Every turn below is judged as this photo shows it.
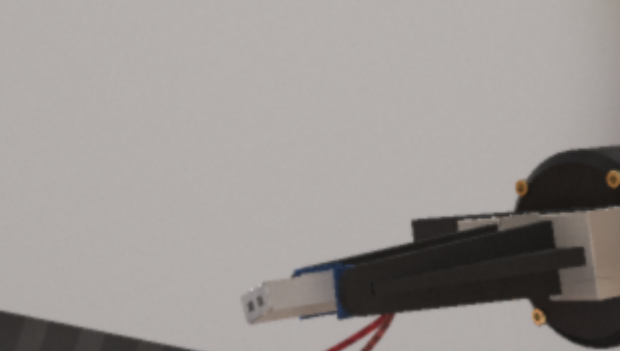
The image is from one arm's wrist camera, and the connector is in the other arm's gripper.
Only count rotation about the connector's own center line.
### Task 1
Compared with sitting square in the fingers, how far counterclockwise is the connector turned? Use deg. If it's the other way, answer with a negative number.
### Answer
17.3
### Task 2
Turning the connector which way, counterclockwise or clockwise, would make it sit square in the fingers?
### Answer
Clockwise
